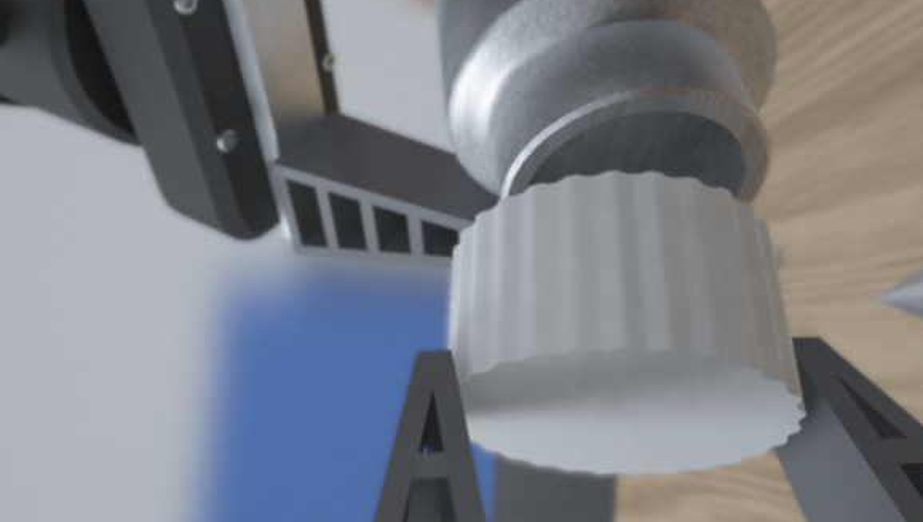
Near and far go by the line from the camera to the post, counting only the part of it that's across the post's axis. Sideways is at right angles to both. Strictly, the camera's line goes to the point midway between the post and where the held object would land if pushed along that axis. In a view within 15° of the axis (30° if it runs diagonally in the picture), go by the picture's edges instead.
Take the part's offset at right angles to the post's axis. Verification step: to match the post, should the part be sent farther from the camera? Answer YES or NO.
NO
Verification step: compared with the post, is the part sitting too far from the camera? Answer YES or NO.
YES
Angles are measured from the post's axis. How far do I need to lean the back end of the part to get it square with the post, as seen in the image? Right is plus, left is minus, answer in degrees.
9°
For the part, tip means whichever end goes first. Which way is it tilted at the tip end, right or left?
right
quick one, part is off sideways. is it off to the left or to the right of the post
to the left
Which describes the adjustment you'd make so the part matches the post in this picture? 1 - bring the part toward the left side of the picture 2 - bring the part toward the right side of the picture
2
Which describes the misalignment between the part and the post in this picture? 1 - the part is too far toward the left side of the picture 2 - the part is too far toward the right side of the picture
1
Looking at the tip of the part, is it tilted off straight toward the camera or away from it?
Toward
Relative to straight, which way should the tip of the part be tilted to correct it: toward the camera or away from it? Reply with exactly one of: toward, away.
away
